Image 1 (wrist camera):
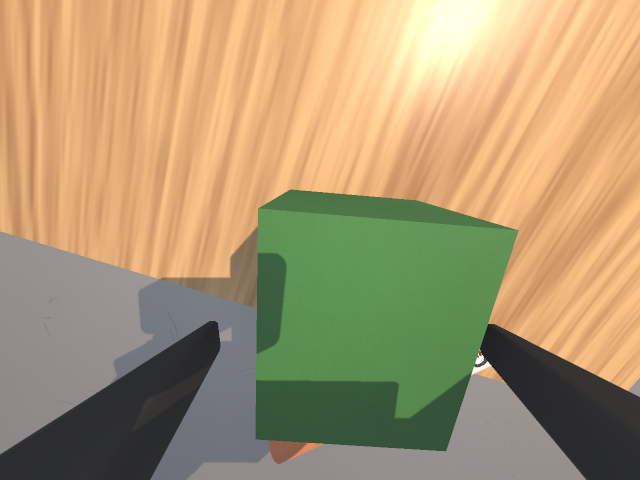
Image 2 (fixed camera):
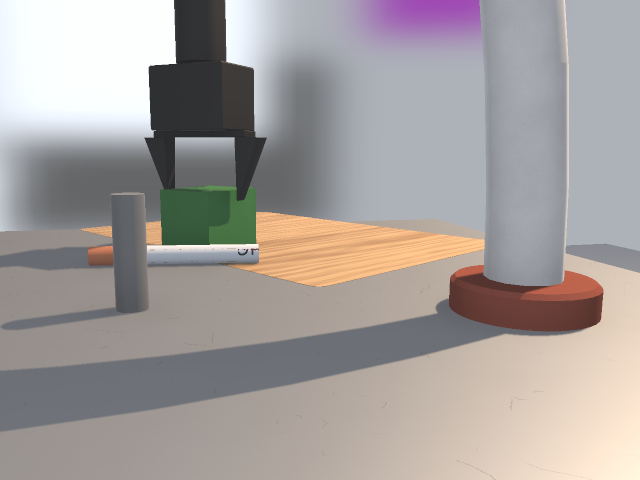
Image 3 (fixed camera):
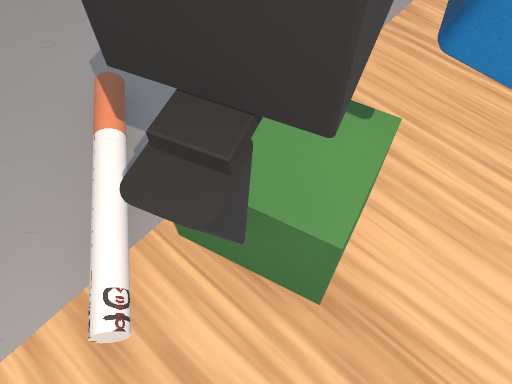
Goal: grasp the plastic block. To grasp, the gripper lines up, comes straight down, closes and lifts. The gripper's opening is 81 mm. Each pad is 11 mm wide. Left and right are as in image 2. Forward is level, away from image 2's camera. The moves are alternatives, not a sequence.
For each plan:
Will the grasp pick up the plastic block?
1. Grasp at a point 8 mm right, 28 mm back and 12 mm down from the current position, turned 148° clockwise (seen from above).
No.
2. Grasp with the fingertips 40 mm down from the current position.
Yes.
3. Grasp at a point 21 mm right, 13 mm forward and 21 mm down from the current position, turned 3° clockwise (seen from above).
Yes.
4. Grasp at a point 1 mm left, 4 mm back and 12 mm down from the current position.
Yes.
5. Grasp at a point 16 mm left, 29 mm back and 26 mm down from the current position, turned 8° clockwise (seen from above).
Yes.
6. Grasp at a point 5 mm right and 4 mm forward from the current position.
Yes.
